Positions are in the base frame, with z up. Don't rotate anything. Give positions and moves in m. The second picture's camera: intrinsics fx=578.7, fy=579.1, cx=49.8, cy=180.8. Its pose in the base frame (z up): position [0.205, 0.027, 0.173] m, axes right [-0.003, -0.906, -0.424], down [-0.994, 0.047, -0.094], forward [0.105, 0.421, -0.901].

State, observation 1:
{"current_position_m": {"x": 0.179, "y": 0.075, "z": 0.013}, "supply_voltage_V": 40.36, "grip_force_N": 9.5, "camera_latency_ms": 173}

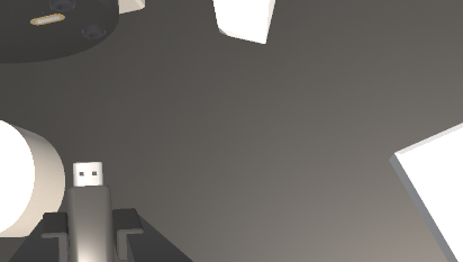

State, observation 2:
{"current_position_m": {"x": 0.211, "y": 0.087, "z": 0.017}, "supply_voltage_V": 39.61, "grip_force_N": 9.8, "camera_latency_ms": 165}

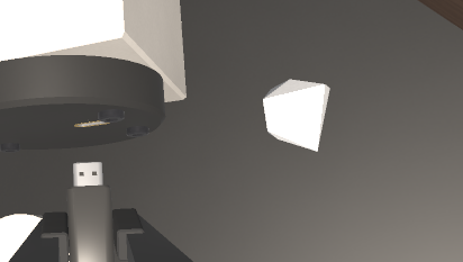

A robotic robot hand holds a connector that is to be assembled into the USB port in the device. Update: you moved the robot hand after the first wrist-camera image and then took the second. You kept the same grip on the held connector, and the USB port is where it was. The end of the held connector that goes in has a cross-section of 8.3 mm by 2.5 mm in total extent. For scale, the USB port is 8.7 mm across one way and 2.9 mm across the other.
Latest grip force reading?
9.8 N
